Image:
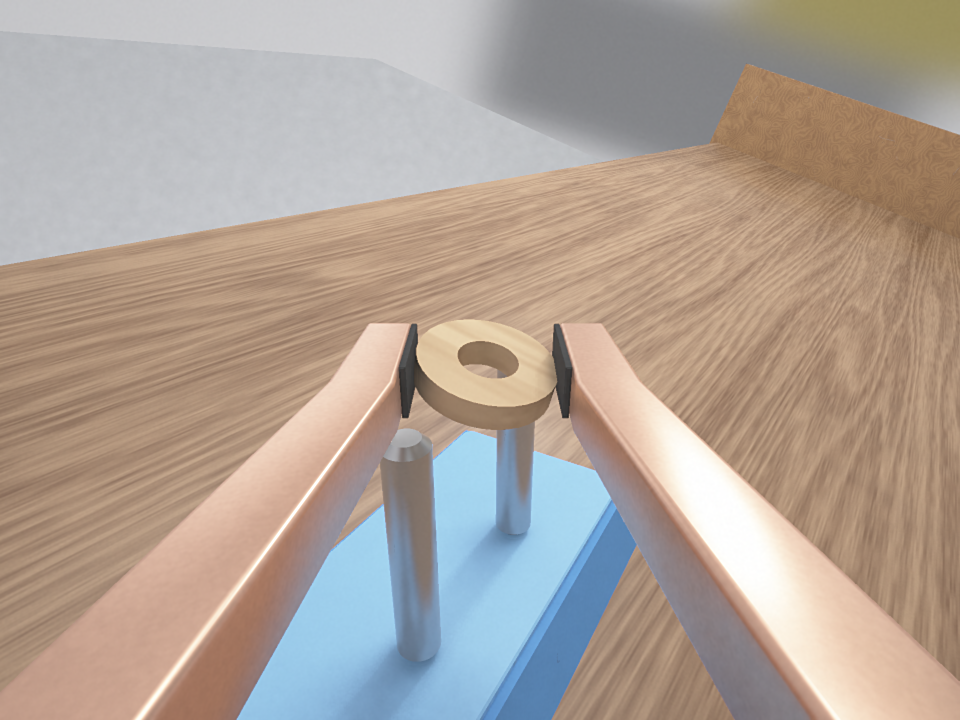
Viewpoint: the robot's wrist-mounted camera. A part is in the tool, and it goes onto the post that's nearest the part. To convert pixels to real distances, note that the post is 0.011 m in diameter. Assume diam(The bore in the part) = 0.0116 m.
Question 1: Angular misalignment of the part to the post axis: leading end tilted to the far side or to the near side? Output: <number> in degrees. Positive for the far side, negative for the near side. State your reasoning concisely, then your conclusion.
Leading end at [482, 382]
10 mm back along its center line: [493, 339]
If it were straight, that would be at [482, 334]
The difference has a component of 4.0 px to the near side
At about 2.26 px/mm, that's 4.0 / 2.26 = 1.8 mm
Its rear end leans asin(1.8 / 10) = 10° that way, so its leading end points to the far side
Answer: 10
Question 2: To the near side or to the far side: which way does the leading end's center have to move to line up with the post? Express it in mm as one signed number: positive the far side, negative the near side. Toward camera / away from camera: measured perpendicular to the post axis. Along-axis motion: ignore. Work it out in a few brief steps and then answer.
Leading end at [482, 382], post at [404, 437]
Gap along the axis ≈ 13.6 mm
Pushed straight on, it lands at [482, 442]
Its miss has a component of 8.5 px to the near side
Scale that way ≈ 2.77 px/mm
Offset = 8.5 / 2.77 = 3.1 mm
Answer: 3.1
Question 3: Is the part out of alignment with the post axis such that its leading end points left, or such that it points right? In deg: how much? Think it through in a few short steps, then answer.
Leading end at [482, 382]
10 mm back along its center line: [493, 339]
If it were straight, that would be at [482, 334]
The difference has a component of 9.6 px right
At about 5.48 px/mm, that's 9.6 / 5.48 = 1.8 mm
Its rear end leans asin(1.8 / 10) = 10° that way, so its leading end points left
Answer: 10 degrees left
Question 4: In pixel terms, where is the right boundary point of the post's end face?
[421, 437]
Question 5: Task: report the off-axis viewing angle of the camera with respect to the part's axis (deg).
53
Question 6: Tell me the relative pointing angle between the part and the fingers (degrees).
81
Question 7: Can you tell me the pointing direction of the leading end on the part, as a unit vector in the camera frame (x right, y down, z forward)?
[-0.19, 0.80, 0.56]
